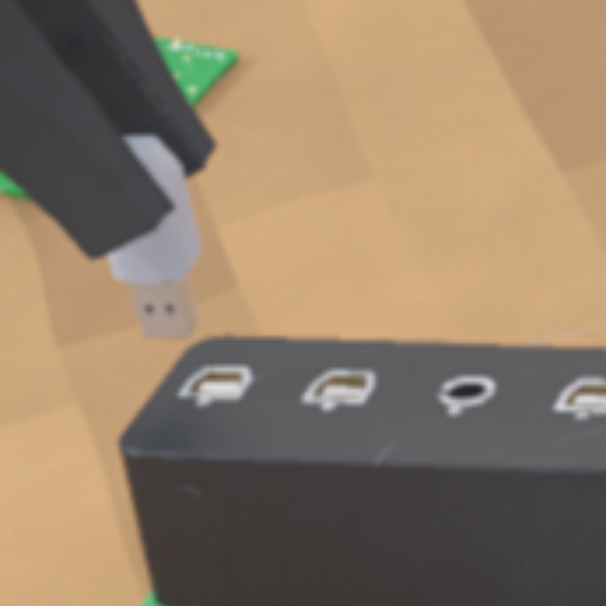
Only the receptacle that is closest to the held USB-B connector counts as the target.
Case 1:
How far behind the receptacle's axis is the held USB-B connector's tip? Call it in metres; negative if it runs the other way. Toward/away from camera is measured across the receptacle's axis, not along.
-0.0022
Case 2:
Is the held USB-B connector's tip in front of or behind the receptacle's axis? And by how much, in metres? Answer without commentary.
in front, 0.0022 m
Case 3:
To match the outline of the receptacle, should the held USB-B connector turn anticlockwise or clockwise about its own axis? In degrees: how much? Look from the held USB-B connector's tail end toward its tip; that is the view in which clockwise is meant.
Unclear from this view: probably between 7.0° clockwise and 26.0° anticlockwise. A closer look or another angle would help.
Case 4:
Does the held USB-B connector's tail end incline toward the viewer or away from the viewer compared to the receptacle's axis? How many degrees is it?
toward, 1.4°
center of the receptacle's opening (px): (218, 382)
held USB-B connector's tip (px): (174, 326)
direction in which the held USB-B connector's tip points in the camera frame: [0.07, 0.83, 0.55]
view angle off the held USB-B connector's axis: 61.6°
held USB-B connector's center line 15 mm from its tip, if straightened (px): (157, 247)
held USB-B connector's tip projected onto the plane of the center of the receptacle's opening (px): (189, 394)
